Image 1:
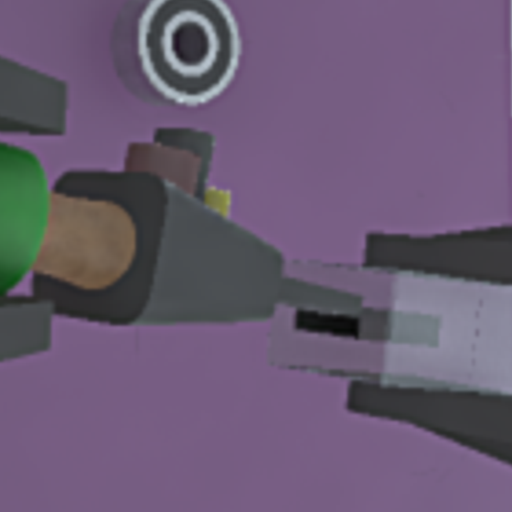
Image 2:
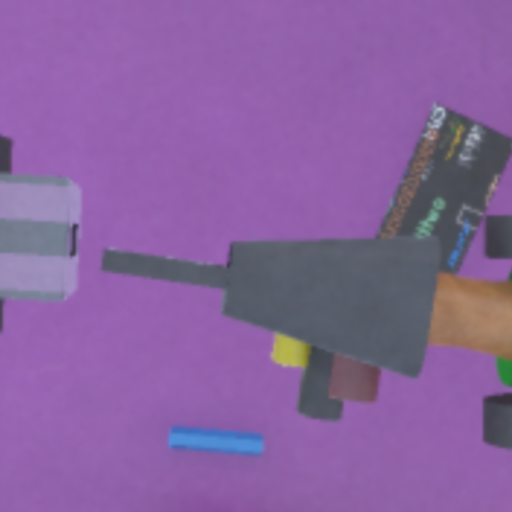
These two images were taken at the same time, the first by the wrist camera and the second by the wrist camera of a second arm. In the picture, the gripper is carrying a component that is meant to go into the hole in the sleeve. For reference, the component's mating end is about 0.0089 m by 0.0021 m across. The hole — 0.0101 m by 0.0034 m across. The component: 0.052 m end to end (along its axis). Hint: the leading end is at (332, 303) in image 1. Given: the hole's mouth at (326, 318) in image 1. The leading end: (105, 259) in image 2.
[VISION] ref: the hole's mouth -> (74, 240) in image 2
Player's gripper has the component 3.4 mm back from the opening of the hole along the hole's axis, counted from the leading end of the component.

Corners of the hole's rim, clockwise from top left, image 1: (297, 298), (362, 307), (358, 339), (293, 329)
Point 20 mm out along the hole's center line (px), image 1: (177, 302)
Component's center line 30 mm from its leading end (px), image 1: (100, 246)
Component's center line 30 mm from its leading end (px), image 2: (409, 304)
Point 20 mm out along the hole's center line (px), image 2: (269, 251)
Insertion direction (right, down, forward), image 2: [-1.00, -0.06, 0.02]
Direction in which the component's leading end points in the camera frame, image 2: [-0.99, -0.15, 0.06]
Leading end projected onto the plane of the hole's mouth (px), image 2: (70, 257)
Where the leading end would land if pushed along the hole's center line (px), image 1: (356, 306)
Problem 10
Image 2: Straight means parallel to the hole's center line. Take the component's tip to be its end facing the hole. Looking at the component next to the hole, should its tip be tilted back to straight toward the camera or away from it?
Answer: Its tip should be tilted back toward the camera.
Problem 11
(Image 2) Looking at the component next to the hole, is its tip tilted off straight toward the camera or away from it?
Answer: Its tip is tilted off away from the camera.
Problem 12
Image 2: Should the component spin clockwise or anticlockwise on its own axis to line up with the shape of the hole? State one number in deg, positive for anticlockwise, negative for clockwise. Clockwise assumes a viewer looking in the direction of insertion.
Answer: 0
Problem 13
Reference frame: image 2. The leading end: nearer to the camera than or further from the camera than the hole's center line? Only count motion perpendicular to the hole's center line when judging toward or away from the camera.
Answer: Nearer
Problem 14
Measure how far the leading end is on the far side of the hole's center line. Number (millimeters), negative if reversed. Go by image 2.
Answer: -4.1
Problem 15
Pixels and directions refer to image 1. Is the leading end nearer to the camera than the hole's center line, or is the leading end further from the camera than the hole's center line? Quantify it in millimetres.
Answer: Nearer, 4.2 mm
